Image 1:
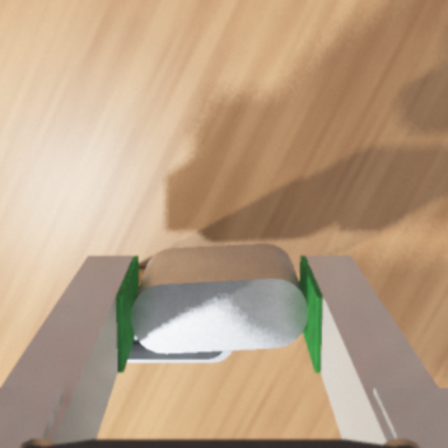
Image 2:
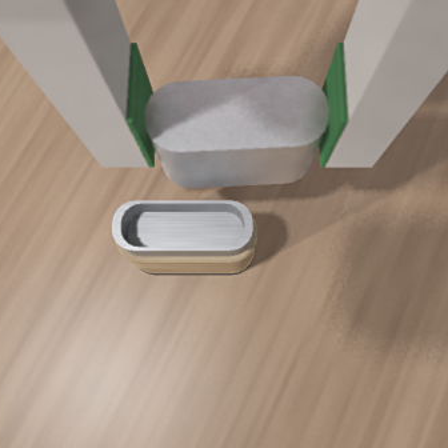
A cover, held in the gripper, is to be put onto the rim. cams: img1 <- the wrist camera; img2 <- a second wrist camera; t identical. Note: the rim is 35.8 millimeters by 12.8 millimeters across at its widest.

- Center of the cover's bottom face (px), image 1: (219, 275)
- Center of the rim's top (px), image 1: (167, 340)
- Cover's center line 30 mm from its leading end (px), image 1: (219, 316)
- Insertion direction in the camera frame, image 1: [0.00, -0.18, 0.98]
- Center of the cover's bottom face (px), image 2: (237, 156)
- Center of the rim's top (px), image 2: (182, 225)
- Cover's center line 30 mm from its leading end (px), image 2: (237, 113)
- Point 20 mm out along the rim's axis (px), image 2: (174, 207)
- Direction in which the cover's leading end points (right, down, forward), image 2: [0.00, 0.30, 0.96]
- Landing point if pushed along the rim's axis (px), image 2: (237, 156)
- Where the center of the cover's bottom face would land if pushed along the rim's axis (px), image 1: (219, 274)

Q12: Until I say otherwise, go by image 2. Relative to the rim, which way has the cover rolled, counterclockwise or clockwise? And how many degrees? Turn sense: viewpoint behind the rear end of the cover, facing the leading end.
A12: Counterclockwise, 3 degrees

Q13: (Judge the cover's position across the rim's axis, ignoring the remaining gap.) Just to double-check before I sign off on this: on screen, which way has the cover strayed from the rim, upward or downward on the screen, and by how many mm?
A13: Upward, 18.2 mm

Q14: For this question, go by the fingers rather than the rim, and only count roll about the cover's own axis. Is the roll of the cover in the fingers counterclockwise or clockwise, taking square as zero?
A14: Counterclockwise

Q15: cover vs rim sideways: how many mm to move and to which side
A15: 13.9 mm, left

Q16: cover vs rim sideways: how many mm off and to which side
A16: 13.9 mm, right
